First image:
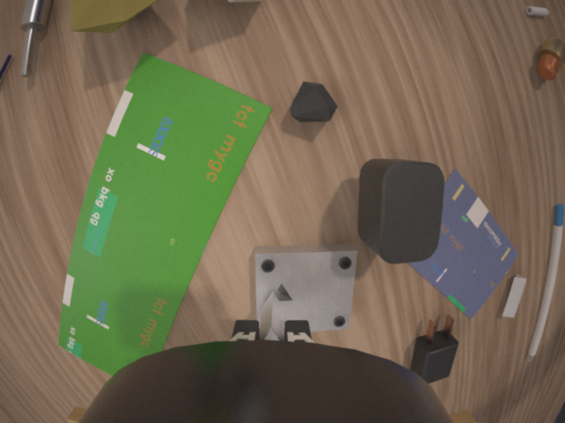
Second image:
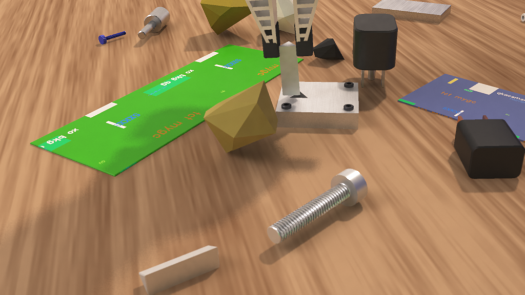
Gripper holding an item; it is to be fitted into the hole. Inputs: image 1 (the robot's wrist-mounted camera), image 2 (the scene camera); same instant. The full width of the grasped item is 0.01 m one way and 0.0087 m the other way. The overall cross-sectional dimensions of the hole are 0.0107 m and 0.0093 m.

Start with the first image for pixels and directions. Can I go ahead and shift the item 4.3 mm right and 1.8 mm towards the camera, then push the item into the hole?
Not yet. Tilt the item's back end 3° right, pivoting on its tip. Then make that move, and slide it straight in.
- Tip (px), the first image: (272, 302)
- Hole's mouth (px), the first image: (281, 295)
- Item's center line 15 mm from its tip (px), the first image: (272, 319)
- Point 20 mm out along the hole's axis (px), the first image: (285, 319)
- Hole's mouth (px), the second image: (299, 95)
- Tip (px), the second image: (291, 93)
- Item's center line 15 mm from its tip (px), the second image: (289, 69)
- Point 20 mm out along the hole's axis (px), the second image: (298, 63)
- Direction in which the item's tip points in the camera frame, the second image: [0.10, 0.89, 0.46]
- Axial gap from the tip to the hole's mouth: 2.2 mm
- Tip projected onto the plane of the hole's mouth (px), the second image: (291, 97)
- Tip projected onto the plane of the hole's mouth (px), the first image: (272, 299)

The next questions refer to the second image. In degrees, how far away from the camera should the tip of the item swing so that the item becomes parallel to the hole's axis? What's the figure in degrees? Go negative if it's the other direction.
2

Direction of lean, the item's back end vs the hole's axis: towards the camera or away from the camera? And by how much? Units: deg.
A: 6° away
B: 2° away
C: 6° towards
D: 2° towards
B
